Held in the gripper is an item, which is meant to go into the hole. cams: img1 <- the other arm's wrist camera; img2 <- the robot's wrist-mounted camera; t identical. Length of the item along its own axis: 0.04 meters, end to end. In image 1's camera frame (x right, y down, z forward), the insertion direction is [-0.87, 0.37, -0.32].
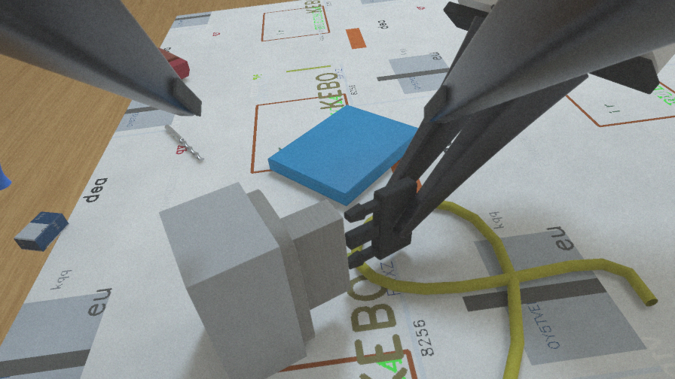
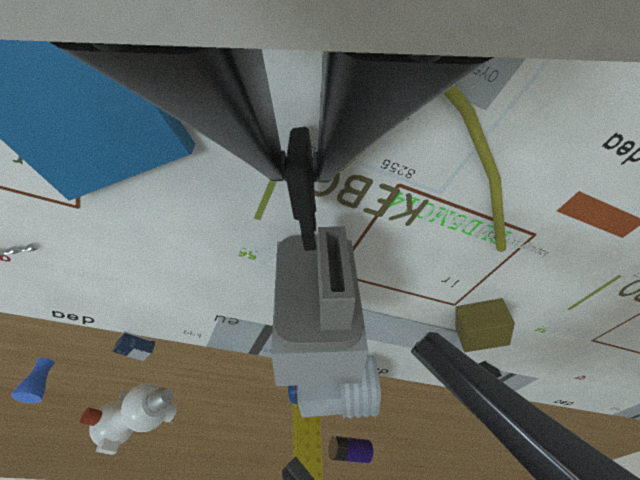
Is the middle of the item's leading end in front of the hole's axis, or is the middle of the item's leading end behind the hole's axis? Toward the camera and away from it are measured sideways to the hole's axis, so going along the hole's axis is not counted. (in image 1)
behind
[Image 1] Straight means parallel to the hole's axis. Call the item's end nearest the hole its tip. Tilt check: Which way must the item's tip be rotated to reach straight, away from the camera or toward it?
The tip must be rotated 10.0° away from the camera.
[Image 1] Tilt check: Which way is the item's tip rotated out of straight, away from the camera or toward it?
The tip is rotated 10.0° toward the camera.
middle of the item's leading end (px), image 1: [347, 241]
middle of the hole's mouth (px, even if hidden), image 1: [340, 246]
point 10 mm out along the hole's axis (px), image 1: [359, 236]
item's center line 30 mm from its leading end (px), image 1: [395, 218]
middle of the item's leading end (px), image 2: [310, 228]
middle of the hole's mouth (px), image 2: [334, 259]
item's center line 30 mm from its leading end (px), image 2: [301, 168]
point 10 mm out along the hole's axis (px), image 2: [335, 243]
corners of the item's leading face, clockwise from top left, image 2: [306, 209], [316, 208], [316, 250], [304, 251]
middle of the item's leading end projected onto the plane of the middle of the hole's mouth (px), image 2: [310, 241]
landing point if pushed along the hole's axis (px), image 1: [331, 249]
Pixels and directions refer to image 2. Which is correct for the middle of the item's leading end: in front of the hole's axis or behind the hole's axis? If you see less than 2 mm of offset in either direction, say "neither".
behind
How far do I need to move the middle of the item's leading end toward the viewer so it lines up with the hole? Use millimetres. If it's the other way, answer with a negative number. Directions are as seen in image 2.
10.8
